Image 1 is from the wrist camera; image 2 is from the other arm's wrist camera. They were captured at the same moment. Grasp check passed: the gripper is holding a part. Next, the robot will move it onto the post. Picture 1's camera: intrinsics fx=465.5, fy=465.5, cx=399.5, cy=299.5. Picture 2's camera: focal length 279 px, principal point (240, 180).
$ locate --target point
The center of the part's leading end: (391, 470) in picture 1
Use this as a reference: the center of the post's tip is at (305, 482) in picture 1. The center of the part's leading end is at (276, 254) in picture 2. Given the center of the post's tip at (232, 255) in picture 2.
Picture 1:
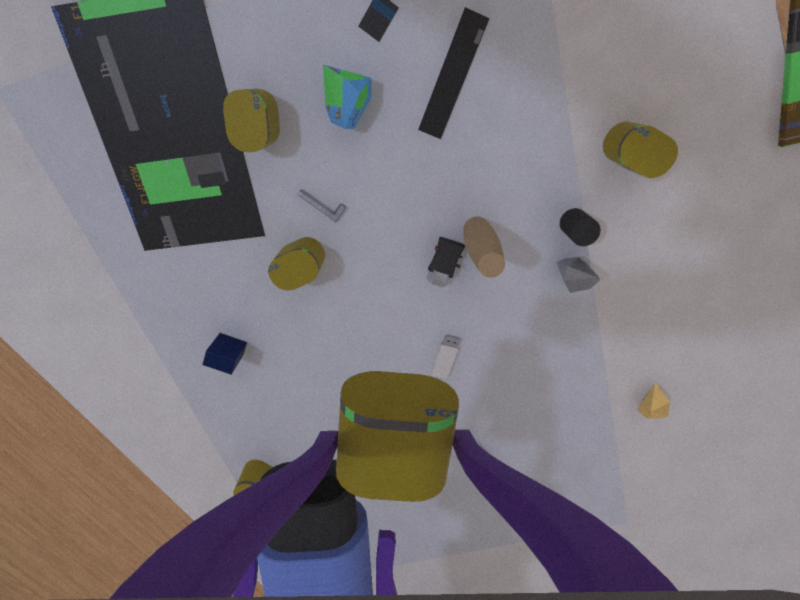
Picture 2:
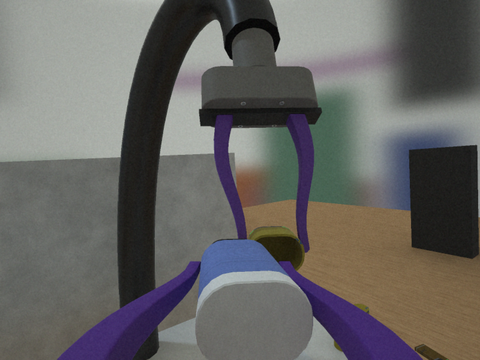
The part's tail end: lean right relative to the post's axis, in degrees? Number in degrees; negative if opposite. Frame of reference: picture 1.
7

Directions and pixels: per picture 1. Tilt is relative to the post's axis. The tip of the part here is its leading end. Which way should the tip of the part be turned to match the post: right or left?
Right

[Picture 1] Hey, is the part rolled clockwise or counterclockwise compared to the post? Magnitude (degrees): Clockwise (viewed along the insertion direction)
2° clockwise

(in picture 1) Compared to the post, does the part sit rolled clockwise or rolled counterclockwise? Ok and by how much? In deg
2° clockwise
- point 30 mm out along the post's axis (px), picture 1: (296, 415)
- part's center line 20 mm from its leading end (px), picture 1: (396, 426)
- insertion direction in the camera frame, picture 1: [0.03, 0.92, 0.38]
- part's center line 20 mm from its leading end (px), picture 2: (273, 247)
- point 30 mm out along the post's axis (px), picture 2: (229, 245)
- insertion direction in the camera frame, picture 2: [0.12, 0.00, -0.99]
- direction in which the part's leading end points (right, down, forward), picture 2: [-0.01, 0.00, -1.00]
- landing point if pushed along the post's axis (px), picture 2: (277, 255)
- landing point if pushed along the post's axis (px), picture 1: (391, 476)
